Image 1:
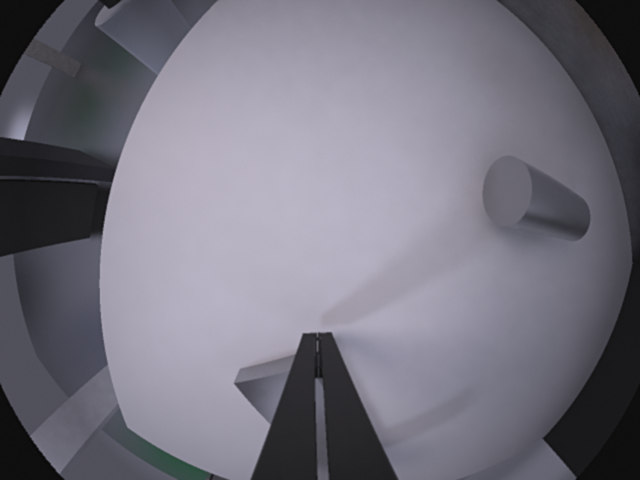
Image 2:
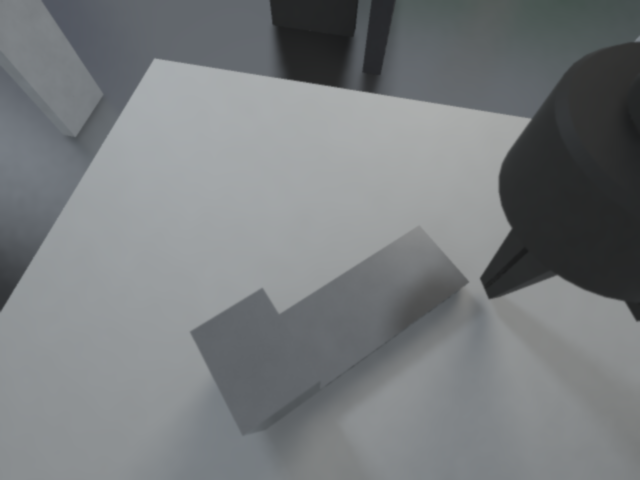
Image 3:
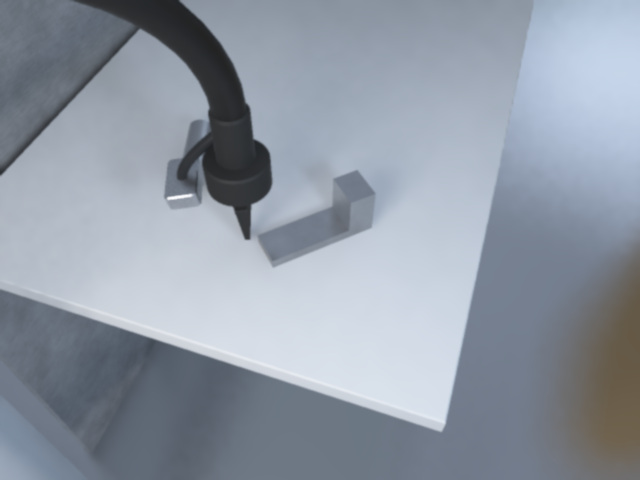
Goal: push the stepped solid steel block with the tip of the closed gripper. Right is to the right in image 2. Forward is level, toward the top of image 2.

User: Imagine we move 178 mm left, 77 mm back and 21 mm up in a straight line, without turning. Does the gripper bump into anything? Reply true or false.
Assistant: true
